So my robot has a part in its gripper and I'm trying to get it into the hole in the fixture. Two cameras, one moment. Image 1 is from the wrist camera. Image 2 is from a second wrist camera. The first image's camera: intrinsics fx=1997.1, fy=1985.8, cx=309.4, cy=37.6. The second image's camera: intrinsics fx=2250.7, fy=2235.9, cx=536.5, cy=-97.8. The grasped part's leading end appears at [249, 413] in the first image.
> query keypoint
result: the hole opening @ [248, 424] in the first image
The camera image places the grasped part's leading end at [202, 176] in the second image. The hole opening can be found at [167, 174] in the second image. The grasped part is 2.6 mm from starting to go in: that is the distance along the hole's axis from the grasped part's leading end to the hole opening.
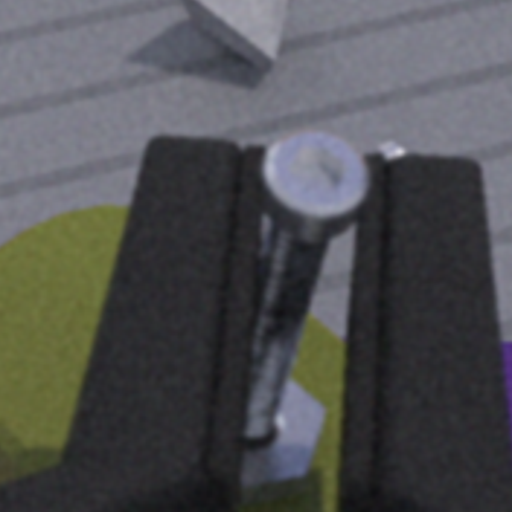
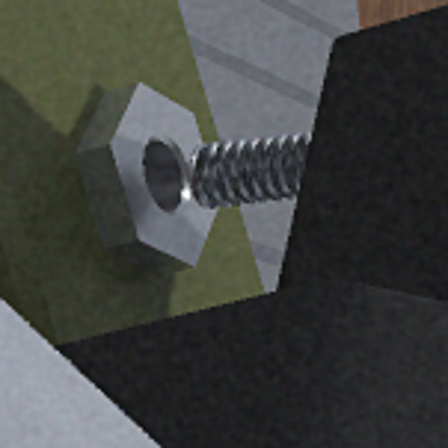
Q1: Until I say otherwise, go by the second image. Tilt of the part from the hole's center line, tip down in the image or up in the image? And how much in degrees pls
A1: up, 8 degrees
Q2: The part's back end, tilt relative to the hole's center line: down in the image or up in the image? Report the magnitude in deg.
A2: down, 8 degrees
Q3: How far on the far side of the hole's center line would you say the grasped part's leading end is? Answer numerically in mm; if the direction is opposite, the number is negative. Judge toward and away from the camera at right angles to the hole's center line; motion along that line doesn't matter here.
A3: -0.5
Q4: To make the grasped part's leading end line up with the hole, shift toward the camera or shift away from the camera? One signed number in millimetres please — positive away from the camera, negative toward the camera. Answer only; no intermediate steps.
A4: 0.5
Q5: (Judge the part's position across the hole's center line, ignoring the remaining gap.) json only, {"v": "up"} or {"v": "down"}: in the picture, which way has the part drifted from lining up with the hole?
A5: {"v": "down"}
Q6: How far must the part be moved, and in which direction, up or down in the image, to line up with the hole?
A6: 0.7 mm up
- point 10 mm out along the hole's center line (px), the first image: [252, 341]
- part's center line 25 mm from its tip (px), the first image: [305, 212]
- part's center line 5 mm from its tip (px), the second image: [279, 167]
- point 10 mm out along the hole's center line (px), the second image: [313, 134]
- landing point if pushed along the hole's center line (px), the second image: [165, 186]
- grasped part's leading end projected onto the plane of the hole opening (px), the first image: [248, 434]
